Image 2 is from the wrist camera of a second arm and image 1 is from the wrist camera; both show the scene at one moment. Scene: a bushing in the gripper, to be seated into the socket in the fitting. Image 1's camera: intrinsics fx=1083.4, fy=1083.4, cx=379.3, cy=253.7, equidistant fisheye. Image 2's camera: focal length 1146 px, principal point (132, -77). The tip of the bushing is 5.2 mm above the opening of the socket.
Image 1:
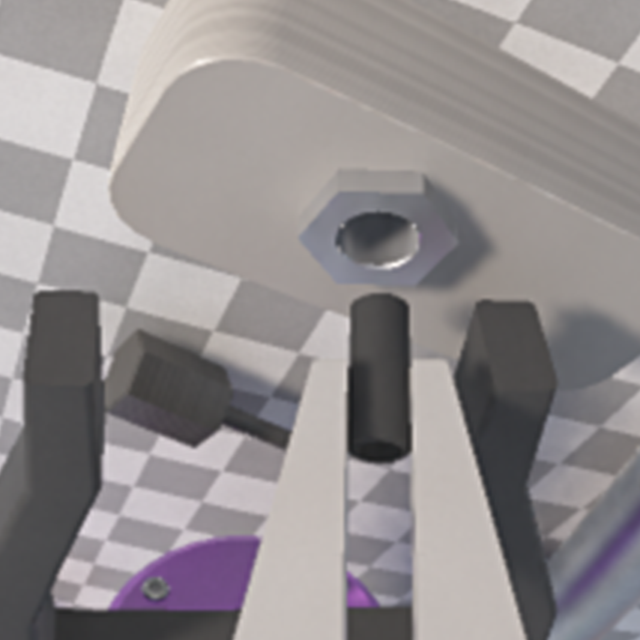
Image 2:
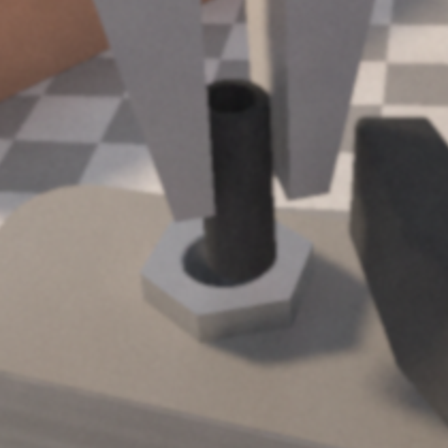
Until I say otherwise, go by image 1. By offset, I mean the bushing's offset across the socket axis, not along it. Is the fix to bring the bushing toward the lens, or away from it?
Toward the lens, 7 mm.
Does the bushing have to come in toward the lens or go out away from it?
in
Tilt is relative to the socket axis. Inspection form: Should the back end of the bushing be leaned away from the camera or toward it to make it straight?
The back end should be leaned 5° toward the camera.
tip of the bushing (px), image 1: (379, 309)
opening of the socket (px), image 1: (377, 240)
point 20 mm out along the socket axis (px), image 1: (376, 377)
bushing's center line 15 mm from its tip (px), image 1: (379, 417)
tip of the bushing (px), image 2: (241, 255)
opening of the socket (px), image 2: (227, 257)
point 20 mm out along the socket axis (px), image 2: (211, 99)
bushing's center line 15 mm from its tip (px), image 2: (233, 135)
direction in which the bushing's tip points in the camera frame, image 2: [0.09, 0.90, 0.42]
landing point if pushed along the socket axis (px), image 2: (245, 296)
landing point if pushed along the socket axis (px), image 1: (380, 276)
